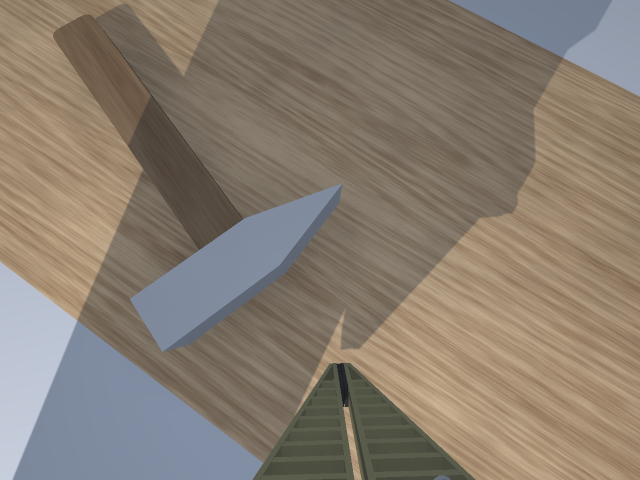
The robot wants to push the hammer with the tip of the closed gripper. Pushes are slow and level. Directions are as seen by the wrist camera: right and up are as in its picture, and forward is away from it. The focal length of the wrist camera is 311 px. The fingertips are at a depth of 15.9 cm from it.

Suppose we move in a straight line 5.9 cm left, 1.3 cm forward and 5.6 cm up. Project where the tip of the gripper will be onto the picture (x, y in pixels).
(231, 261)

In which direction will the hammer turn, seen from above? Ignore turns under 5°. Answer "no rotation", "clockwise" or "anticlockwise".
no rotation

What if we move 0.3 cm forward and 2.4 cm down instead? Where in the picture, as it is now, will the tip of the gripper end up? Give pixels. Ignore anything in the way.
(339, 414)

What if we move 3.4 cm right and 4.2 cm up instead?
(406, 289)
